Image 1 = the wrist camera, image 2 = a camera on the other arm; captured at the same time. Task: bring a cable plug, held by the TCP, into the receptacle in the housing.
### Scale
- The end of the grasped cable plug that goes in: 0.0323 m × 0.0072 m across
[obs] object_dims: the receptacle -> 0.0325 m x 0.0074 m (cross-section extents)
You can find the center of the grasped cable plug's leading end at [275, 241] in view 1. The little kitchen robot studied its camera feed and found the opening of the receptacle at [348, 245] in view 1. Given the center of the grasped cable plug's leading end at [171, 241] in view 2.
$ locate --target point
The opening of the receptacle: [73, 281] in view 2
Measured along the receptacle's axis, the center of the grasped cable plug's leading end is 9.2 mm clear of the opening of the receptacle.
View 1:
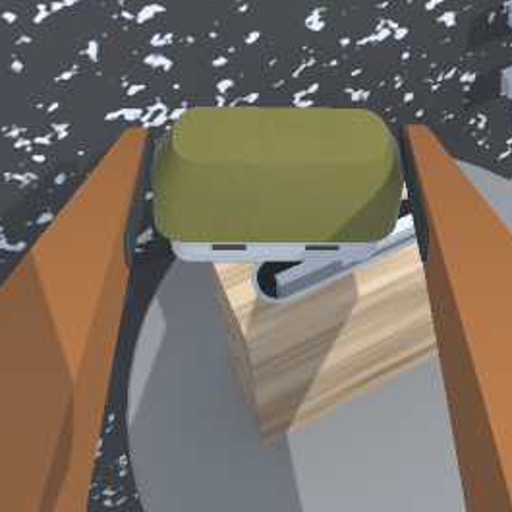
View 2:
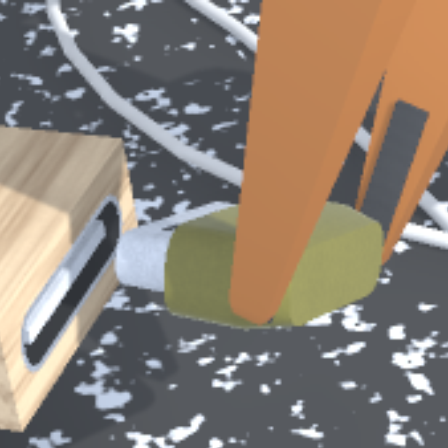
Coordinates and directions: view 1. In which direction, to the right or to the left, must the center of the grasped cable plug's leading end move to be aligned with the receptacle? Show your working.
Leading end at [275, 241], receptacle at [348, 245]
Gap along the axis ≈ 9.2 mm
Pushed straight in, it lands at [277, 273]
Its miss has a component of 71.3 px to the left
Scale that way ≈ 6.02 px/mm
Offset = 71.3 / 6.02 = 11.8 mm
Final answer: right
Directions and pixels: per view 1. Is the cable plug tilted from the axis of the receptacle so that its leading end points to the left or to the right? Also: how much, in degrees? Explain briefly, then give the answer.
Leading end at [275, 241]
20 mm back along its center line: [279, 157]
If it were straight, that would be at [268, 163]
The difference has a component of 11.7 px to the right
At about 6.95 px/mm, that's 11.7 / 6.95 = 1.7 mm
Its tail end leans asin(1.7 / 20) = 5° that way, so its leading end points to the left
Final answer: 5° left
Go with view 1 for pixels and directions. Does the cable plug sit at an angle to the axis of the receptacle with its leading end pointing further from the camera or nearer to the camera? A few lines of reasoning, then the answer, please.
If it were straight, the cable plug would be seen about 32° from end-on
It's seen about 35° from end-on
Its tail end leans 35 - 32 = 3° further from the camera, so its leading end points nearer to the camera
Final answer: nearer
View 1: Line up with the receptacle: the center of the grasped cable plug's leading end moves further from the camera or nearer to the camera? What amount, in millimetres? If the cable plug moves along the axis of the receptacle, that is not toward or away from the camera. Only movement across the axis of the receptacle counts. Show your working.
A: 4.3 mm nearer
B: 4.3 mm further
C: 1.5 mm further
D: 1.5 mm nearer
View 1: leading end at [275, 241], receptacle at [348, 245]
View 2: leading end at [171, 241], receptacle at [73, 281]
Let g be the gap along the axis, d the offset away from view 1's camera, and s the offset to the right in view 1
s ≈ -11.9 mm
In view 1 it looks 0.5 mm out along the axis: 0.53 g + 0.85 d + 0.06 s = 0.5
In view 2 it looks 12.7 mm out along the axis: 0.91 g + 0.1 d - 0.4 s = 12.7
Solving: g = 9.2 mm, d = -4.3 mm
Final answer: B
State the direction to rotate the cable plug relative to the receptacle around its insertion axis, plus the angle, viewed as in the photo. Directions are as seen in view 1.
counterclockwise, 24°
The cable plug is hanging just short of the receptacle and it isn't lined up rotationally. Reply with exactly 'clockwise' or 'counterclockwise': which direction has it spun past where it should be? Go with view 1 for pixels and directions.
clockwise
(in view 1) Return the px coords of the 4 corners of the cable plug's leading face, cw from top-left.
[174, 222], [373, 222], [377, 261], [170, 262]
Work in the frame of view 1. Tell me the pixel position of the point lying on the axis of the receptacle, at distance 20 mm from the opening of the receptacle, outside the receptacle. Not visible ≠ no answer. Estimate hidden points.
[348, 173]
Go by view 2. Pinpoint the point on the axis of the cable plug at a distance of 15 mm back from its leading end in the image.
[270, 260]
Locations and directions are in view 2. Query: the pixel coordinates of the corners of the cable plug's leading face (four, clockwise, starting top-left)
[115, 233], [224, 198], [221, 248], [113, 287]
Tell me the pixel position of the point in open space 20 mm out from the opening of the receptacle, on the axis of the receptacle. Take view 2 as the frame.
[212, 298]
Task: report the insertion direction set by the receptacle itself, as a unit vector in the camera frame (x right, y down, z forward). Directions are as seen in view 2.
[-0.95, -0.17, 0.26]
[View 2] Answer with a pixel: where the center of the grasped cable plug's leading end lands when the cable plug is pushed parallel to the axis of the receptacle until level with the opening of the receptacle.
[109, 234]
